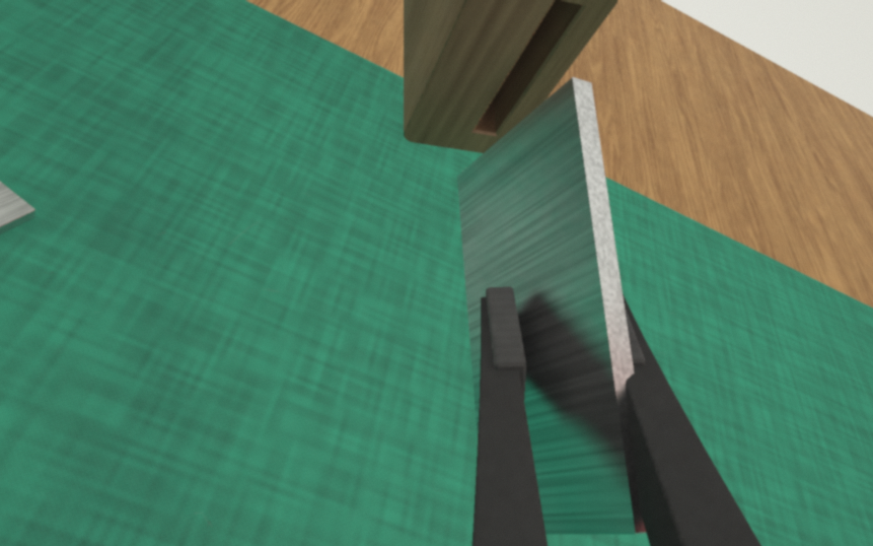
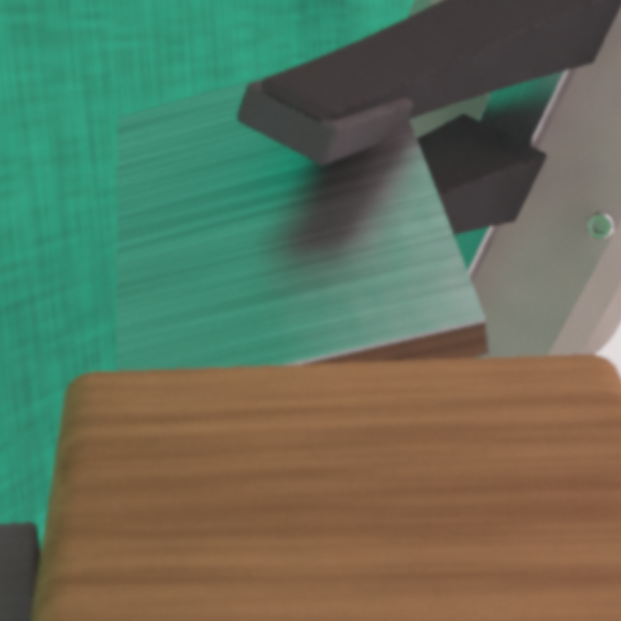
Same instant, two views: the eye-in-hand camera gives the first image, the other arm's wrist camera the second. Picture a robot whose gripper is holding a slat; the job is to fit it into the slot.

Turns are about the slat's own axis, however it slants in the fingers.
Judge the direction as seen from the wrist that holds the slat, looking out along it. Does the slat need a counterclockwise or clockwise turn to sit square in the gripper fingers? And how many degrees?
31° counterclockwise
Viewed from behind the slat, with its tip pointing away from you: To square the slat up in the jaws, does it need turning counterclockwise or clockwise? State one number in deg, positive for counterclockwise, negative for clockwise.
31
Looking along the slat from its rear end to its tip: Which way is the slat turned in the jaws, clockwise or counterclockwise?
clockwise
